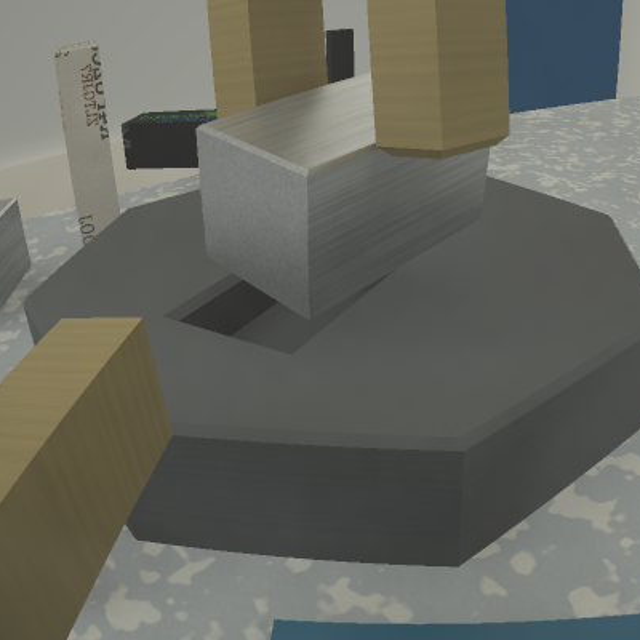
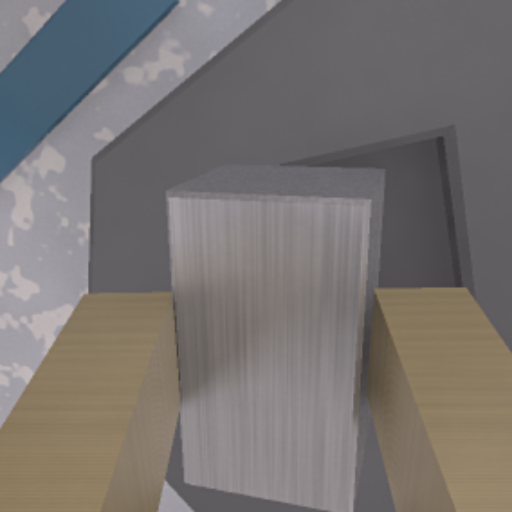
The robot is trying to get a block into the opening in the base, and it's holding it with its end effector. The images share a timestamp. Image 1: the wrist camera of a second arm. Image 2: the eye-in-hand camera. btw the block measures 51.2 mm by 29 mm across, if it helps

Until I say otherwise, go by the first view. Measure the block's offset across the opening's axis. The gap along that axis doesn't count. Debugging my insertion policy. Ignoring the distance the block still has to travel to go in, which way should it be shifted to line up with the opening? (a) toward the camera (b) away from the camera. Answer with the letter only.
b
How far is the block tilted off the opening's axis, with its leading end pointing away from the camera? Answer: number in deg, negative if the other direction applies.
9
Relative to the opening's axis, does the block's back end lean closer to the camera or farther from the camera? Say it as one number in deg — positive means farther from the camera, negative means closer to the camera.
-9
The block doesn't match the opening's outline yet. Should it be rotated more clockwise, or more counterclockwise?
It should be rotated more counterclockwise.
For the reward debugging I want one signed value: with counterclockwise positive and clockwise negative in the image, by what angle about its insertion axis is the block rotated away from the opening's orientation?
-13°
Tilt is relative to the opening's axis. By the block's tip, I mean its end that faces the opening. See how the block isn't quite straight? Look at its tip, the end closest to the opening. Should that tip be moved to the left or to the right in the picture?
Right
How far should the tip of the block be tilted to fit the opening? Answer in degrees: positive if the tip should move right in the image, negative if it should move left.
+3°
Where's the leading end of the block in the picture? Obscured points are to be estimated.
[351, 239]
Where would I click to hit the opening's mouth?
[301, 278]
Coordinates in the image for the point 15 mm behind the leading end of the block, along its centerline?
[352, 172]
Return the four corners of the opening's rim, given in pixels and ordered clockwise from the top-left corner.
[175, 314], [310, 230], [411, 249], [289, 347]
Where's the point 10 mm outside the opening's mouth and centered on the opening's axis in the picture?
[298, 238]
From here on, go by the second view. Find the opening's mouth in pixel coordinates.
[386, 276]
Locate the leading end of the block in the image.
[300, 298]
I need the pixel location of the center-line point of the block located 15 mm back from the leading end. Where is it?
[283, 329]
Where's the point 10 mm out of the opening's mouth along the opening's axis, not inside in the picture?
[390, 295]
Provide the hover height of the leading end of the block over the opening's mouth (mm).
14.3
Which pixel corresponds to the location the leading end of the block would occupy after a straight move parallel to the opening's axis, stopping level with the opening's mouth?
[304, 270]
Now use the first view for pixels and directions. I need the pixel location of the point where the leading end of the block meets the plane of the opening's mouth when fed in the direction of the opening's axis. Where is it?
[353, 301]
